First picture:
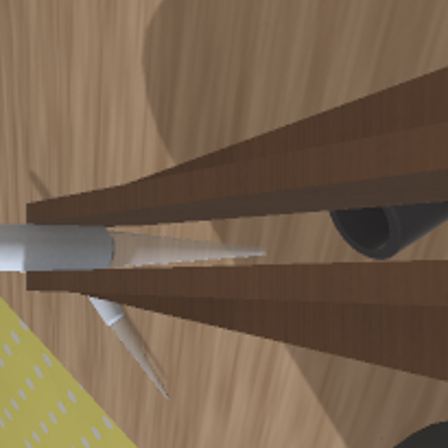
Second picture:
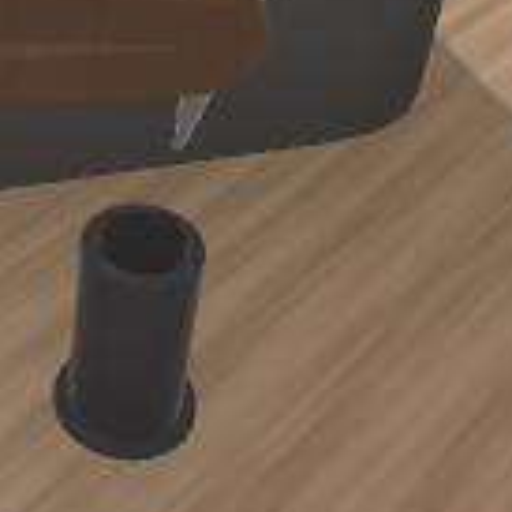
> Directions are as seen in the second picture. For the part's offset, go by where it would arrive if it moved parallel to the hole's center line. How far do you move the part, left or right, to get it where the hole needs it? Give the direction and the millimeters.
2.7 mm left
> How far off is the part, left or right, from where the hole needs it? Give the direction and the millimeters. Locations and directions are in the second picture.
2.7 mm right
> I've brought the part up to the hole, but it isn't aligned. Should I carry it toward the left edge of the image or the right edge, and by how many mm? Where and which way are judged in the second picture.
The left edge, 2.7 mm
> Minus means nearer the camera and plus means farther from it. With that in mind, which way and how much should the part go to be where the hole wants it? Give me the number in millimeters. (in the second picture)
+2.5 mm
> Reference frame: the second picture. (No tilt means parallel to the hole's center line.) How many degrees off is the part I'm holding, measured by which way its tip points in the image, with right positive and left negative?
-4°
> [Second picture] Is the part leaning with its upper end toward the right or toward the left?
Its upper end is leaning toward the right.
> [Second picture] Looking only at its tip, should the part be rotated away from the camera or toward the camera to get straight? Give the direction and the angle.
Toward the camera, 28°
